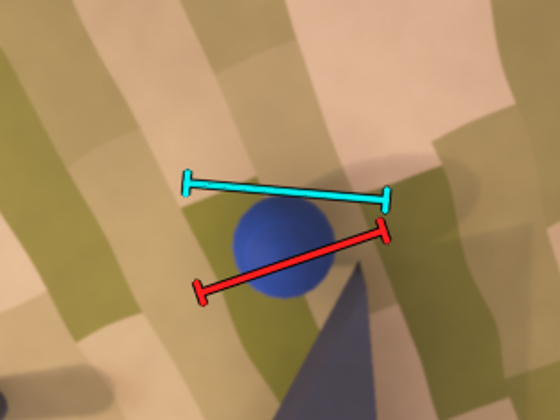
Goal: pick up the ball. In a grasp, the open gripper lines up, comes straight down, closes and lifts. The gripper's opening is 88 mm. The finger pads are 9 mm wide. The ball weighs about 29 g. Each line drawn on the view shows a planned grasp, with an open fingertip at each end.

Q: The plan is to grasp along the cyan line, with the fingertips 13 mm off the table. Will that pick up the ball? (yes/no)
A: no
